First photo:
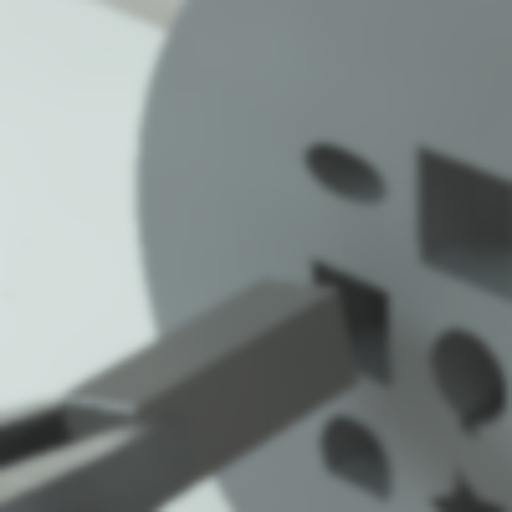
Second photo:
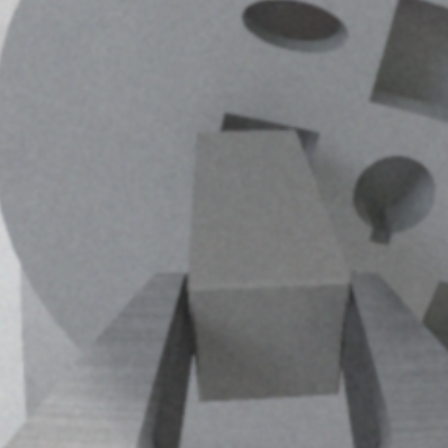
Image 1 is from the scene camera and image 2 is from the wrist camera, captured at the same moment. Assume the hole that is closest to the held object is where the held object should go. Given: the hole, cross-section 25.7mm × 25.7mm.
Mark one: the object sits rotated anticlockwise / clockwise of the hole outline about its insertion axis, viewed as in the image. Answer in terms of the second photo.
anticlockwise
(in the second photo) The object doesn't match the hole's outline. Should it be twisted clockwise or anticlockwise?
clockwise
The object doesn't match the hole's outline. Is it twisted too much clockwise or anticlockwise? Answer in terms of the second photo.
anticlockwise
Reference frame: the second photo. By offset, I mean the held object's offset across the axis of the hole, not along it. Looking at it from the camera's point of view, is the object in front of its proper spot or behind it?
front
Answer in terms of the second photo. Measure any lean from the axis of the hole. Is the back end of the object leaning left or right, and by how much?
Right, 4.8°
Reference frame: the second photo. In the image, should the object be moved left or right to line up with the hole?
Right
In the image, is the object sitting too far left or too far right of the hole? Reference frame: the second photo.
Left
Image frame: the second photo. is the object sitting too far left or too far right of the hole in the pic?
too far left
